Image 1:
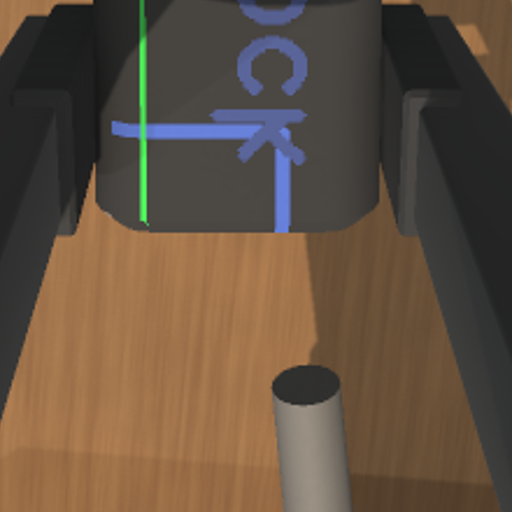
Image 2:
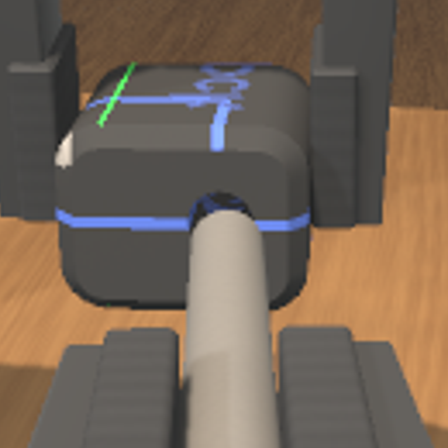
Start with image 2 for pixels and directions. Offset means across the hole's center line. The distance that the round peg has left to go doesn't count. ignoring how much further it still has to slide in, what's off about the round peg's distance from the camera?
it's too close
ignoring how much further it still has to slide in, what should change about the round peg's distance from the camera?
make it farther
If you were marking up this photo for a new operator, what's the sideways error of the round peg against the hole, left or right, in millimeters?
Right, 1.3 mm
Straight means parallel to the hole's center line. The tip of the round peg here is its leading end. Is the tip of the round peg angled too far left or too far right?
Too far left
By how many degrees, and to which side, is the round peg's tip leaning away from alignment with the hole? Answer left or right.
4 degrees, left
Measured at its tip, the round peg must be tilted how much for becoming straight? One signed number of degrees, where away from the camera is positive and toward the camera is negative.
-6°
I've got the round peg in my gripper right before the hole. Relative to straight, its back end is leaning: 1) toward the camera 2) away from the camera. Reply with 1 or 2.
1
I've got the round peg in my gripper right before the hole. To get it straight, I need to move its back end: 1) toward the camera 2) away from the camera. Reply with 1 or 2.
2
